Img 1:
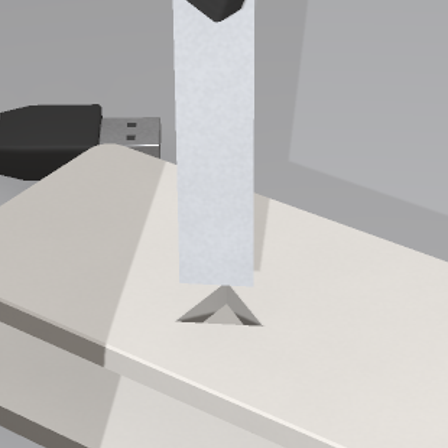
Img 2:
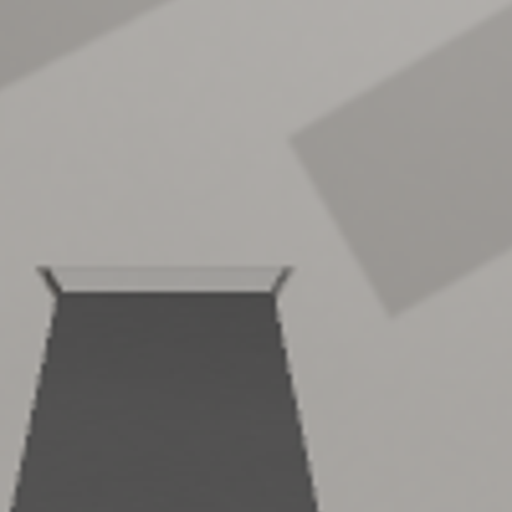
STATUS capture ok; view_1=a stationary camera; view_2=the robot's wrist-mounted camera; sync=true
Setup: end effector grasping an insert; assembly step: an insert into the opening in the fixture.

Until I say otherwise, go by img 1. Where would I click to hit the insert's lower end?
(218, 273)
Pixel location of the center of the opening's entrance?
(221, 308)
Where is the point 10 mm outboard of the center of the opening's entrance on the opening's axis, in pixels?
(220, 253)
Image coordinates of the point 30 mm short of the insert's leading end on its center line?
(216, 95)
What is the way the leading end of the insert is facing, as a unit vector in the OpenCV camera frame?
[0.03, 0.82, 0.57]
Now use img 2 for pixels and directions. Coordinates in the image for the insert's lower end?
(165, 353)
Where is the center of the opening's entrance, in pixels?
(166, 340)
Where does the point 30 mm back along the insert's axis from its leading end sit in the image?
(165, 477)
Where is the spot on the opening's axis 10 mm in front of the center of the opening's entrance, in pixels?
(166, 374)
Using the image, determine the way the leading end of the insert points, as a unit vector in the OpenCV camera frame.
[0.00, -0.17, 0.98]
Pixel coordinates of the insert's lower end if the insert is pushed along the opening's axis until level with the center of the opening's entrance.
(165, 332)
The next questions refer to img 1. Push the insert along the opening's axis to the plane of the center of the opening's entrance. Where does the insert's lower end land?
(218, 307)
